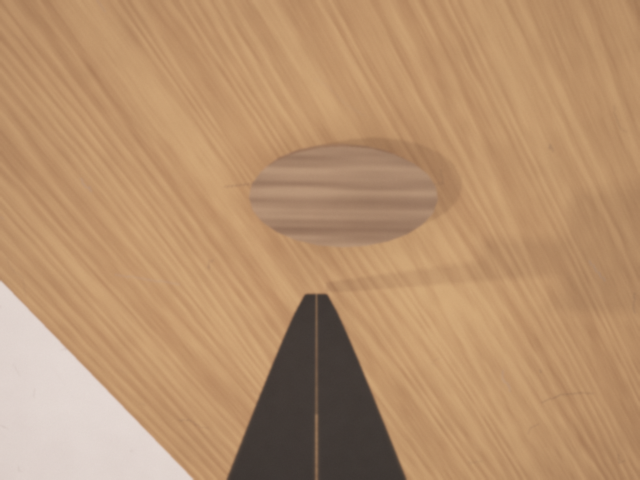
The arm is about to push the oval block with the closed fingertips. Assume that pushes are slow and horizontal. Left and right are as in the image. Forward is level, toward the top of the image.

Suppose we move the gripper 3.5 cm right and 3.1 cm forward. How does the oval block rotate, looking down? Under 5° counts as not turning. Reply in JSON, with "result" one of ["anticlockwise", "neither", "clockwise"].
{"result": "anticlockwise"}

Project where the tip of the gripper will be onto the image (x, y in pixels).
[403, 226]

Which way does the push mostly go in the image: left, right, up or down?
right
